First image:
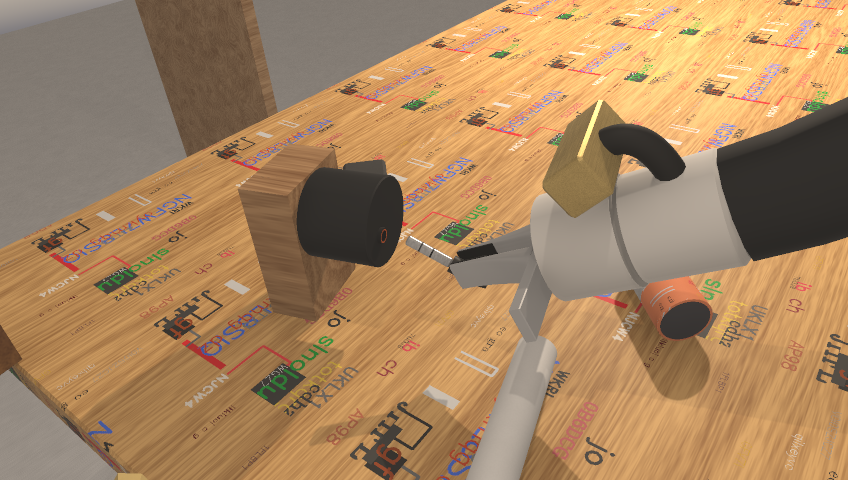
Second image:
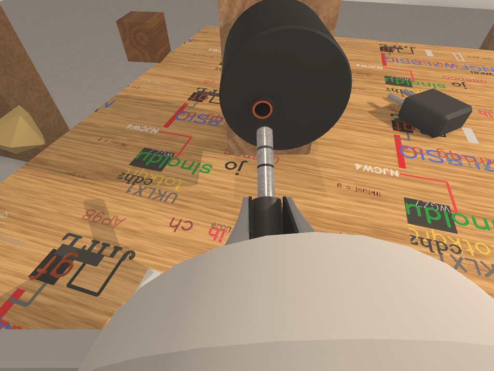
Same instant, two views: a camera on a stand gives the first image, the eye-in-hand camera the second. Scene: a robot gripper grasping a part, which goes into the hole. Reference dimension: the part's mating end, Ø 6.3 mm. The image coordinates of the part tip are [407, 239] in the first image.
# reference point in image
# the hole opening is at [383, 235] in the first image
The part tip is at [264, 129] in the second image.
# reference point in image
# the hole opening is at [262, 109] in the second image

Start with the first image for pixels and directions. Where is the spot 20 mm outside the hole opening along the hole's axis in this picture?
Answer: [414, 240]

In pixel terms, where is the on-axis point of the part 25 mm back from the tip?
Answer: [443, 259]

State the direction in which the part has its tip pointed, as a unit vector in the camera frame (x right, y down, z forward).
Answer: [-0.88, -0.47, 0.07]

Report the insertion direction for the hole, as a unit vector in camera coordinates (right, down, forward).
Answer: [-0.93, -0.15, 0.32]

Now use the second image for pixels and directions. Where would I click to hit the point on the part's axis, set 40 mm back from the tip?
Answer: [267, 228]

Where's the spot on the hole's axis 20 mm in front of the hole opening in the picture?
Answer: [265, 136]

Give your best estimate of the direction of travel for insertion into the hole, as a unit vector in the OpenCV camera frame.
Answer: [-0.01, -0.71, 0.70]

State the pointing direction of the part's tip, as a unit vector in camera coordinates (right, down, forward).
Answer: [0.00, -0.94, 0.35]

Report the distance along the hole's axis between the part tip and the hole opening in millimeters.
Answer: 15.2 mm

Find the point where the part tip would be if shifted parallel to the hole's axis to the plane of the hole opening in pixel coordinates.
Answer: [262, 109]

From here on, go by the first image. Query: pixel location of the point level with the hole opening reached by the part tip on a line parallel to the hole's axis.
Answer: [383, 235]

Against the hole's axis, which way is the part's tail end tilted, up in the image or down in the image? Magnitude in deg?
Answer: Down, 19 deg

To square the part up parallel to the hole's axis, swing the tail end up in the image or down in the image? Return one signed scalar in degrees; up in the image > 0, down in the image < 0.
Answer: 19

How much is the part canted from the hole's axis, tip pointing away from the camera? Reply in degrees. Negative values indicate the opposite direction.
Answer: -15

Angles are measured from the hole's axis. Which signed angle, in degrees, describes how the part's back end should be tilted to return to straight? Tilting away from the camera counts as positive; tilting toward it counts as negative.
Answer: -15°
